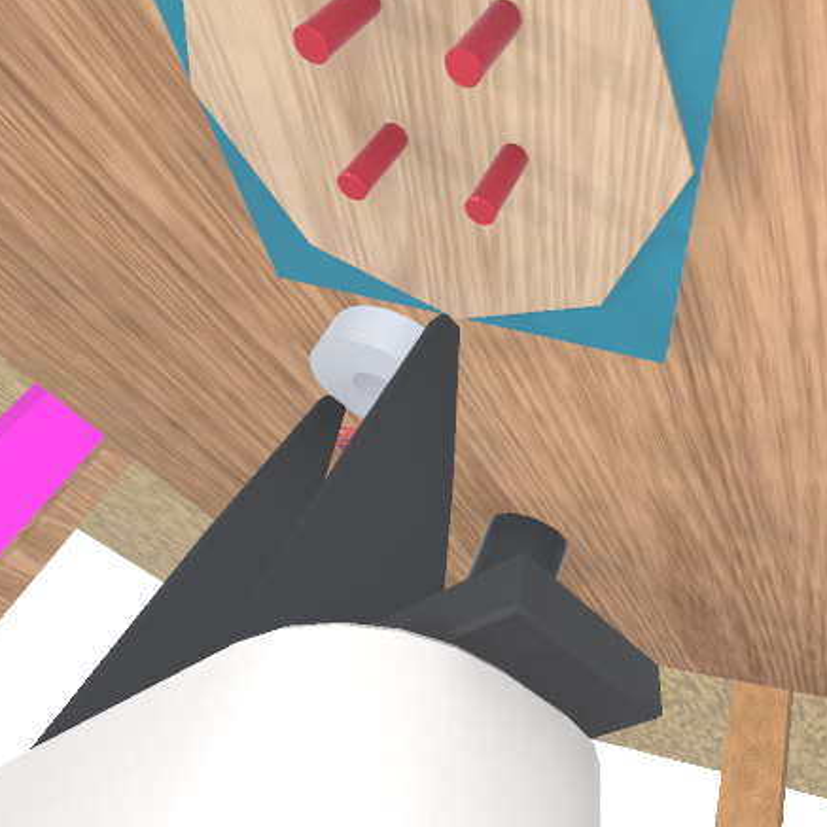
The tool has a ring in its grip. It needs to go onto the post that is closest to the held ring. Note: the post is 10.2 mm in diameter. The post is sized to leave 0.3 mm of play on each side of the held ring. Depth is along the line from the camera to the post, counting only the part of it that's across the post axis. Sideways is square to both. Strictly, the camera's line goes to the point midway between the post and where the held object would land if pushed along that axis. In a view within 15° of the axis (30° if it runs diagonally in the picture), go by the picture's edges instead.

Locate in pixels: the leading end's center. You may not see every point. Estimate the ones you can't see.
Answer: (395, 353)

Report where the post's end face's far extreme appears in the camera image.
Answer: (473, 221)

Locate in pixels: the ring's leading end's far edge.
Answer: (377, 382)

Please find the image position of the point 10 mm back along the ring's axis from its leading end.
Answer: (376, 383)

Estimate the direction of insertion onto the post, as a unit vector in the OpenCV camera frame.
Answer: [0.29, -0.75, 0.60]

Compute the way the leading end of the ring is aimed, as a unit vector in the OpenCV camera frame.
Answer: [0.29, -0.75, 0.60]

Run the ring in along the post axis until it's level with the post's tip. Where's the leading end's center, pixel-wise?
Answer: (483, 210)

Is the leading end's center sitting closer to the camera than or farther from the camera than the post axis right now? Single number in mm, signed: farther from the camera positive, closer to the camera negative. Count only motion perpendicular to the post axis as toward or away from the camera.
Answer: -1.8

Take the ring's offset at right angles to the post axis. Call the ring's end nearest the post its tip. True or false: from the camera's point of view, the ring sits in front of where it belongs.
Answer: True

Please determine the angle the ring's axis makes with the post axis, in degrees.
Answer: 0.0°
